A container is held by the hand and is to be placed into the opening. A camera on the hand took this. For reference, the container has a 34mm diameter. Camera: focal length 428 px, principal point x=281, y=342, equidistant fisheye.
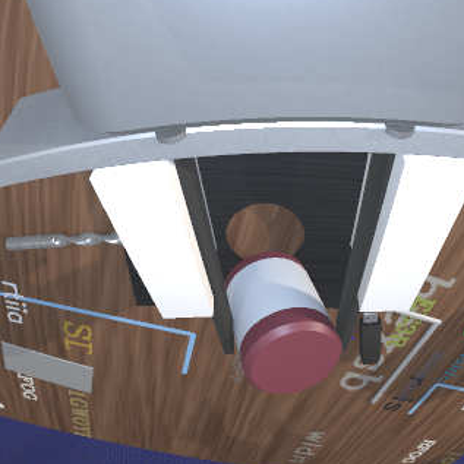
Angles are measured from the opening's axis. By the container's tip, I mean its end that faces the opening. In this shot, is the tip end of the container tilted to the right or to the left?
It's tilted to the left.
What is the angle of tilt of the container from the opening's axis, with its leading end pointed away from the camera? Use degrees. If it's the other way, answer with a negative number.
+2
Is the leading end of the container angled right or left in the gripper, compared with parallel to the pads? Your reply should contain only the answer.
left
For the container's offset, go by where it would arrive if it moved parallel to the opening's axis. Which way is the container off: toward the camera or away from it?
Away from the camera, 2 mm.
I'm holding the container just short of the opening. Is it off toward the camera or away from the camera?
It's off away from the camera.
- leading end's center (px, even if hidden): x=264, y=284
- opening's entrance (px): x=265, y=237
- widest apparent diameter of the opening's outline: 79 px
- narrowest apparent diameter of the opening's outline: 65 px
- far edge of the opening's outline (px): x=264, y=269
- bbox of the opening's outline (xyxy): [225, 203, 304, 269]
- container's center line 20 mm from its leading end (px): x=277, y=317
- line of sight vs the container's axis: 39 degrees
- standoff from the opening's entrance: 31 mm
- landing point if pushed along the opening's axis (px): x=266, y=241
